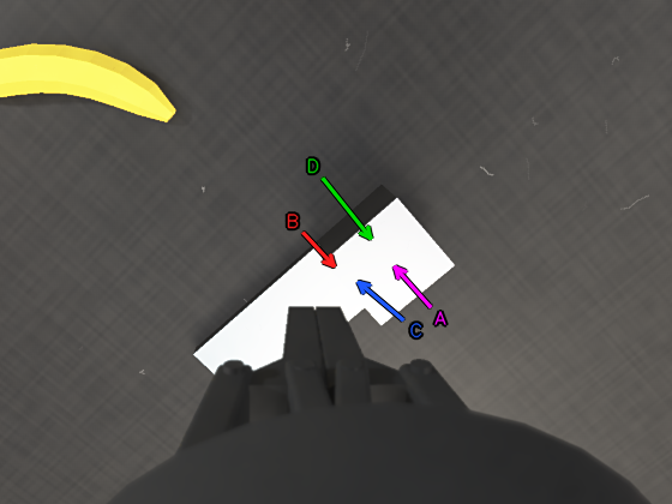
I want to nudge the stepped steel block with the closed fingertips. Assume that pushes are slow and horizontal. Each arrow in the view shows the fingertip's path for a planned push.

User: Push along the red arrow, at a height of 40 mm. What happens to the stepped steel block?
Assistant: It slides along with almost no turn.
